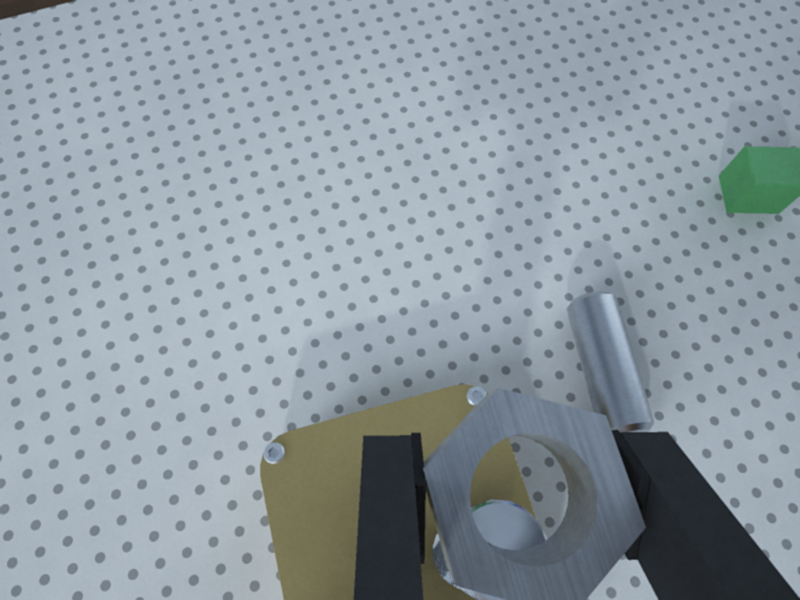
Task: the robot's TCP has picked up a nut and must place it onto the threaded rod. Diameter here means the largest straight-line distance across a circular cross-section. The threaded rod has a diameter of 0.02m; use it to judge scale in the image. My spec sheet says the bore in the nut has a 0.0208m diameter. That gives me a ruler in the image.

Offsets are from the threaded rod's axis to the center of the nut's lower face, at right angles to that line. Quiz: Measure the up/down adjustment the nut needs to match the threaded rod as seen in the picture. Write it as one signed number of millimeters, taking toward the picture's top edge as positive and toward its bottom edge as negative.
-10.6 mm
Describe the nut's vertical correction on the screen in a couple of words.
Move it down
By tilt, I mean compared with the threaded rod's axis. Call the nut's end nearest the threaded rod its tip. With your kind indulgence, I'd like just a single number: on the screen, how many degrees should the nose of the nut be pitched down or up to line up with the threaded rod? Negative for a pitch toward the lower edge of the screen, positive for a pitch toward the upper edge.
-8°
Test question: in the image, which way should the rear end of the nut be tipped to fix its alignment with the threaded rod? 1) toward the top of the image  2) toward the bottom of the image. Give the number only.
1
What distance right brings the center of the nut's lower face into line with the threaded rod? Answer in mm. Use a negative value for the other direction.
-1.4
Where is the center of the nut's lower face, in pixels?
(513, 491)
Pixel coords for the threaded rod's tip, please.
(501, 551)
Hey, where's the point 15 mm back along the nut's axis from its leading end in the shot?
(530, 497)
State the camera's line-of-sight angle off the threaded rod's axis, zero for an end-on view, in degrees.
10°
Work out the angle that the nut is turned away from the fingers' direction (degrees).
34°
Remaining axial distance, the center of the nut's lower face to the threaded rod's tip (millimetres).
Can't tell exactly when looking along the axis: about 4 to 18 mm. A look from the side would help.
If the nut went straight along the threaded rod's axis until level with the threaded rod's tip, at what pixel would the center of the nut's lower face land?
(505, 495)
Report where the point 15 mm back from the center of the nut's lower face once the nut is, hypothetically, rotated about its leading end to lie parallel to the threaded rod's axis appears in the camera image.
(530, 483)
